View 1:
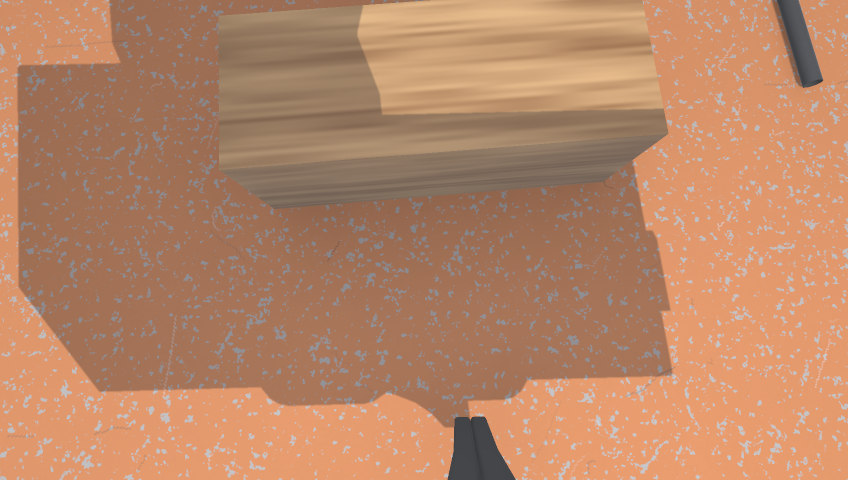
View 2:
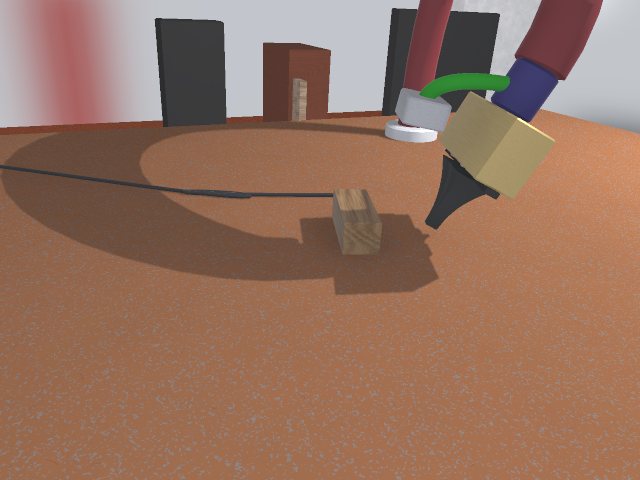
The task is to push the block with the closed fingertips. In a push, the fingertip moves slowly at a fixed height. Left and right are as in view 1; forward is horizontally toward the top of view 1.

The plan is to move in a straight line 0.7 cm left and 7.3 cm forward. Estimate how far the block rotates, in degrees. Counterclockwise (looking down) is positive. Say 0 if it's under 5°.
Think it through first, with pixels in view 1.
The push goes from [469, 439] to [436, 131].
In view 1, it goes mostly up.
The center of mass is at [435, 109]. Projected to the push's height, it's at [435, 121].
The push's line passes through the center of mass.
Pushing up, through the center of mass, slides it with almost no turn.
Answer: 0

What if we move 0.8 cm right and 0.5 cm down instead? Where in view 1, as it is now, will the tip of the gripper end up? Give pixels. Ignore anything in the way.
[503, 433]
